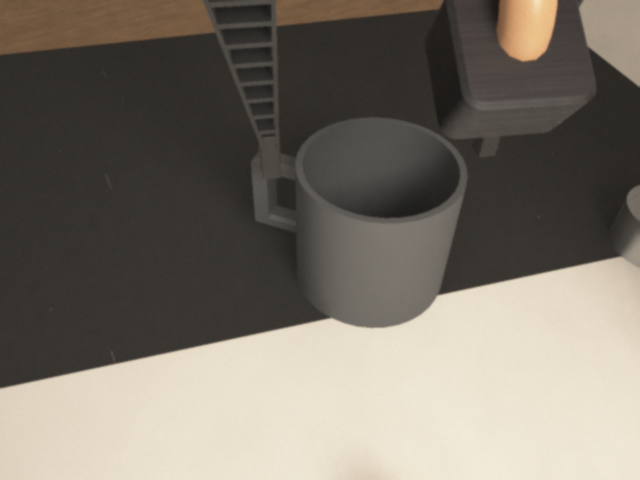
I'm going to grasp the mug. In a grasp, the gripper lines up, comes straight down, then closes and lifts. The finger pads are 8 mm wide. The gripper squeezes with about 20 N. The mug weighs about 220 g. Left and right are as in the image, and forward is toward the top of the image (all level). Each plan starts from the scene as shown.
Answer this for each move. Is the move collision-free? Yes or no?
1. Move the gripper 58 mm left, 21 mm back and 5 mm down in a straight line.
No
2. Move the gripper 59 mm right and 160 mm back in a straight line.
Yes
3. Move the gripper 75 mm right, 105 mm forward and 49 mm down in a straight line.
No
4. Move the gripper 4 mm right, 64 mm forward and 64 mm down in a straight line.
No
